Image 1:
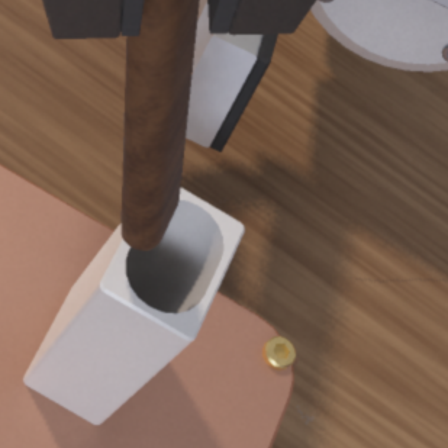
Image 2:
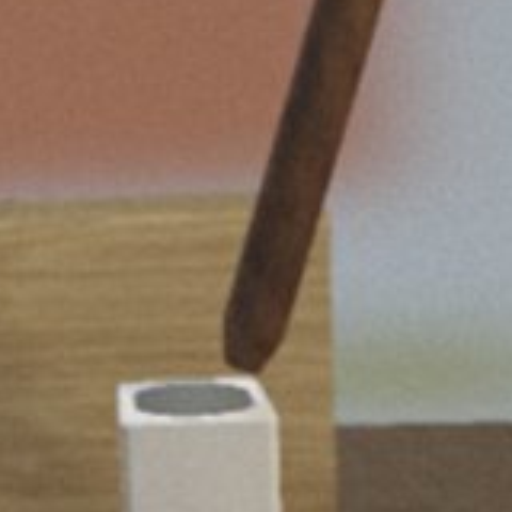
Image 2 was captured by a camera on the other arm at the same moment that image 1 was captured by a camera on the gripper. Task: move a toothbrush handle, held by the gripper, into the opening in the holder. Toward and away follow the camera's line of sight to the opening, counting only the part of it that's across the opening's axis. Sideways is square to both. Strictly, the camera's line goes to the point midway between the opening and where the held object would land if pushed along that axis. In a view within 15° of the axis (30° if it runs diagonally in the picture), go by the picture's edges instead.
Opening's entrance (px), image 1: (175, 255)
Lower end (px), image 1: (149, 230)
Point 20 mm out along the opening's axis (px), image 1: (228, 195)
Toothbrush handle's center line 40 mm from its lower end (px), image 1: (161, 45)
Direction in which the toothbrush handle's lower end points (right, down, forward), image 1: [-0.01, 0.57, 0.82]
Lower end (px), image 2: (241, 367)
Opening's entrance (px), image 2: (192, 398)
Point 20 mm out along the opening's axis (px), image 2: (184, 205)
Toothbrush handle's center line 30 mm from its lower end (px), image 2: (324, 81)
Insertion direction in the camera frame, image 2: [0.05, 0.99, 0.16]
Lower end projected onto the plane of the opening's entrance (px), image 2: (242, 395)
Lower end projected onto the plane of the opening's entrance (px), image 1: (142, 238)
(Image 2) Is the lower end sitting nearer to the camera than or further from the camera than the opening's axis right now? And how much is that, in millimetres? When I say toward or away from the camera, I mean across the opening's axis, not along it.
Further, 1 mm
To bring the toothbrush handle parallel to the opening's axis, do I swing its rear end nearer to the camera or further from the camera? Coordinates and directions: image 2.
Nearer
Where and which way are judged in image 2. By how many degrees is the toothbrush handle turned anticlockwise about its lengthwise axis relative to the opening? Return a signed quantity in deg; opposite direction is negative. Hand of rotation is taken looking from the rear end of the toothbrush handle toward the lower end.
1
